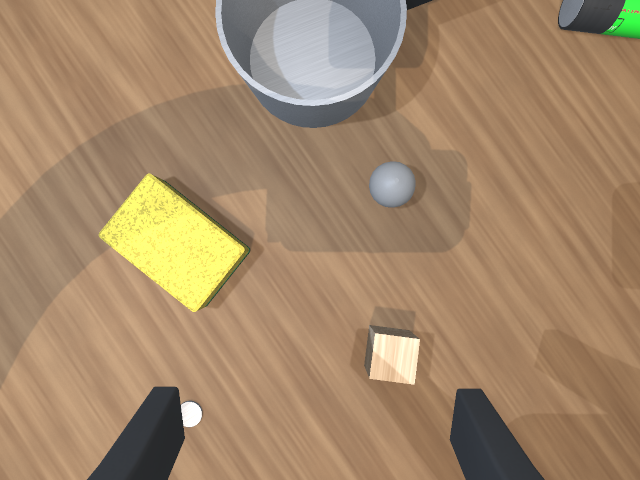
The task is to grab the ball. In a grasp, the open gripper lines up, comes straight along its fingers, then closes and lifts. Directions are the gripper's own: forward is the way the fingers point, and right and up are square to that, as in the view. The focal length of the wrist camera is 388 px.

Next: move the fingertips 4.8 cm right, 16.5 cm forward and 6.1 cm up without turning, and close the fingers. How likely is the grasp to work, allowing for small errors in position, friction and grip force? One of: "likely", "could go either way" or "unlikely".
likely
